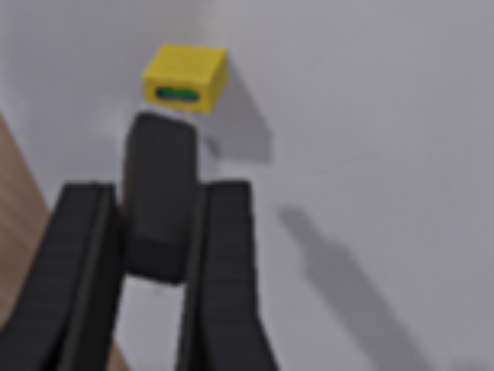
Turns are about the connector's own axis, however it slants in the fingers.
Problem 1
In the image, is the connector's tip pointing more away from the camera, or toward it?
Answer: away
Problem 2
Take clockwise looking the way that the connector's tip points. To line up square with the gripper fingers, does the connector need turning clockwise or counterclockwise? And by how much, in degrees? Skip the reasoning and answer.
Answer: counterclockwise, 24 degrees
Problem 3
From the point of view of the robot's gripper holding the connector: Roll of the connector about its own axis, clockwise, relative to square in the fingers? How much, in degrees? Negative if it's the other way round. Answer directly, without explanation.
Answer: 24
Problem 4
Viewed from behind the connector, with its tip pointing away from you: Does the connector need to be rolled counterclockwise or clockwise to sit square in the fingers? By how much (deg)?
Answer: counterclockwise, 24 degrees
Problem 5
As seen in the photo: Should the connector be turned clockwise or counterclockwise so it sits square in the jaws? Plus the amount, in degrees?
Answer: counterclockwise, 24 degrees
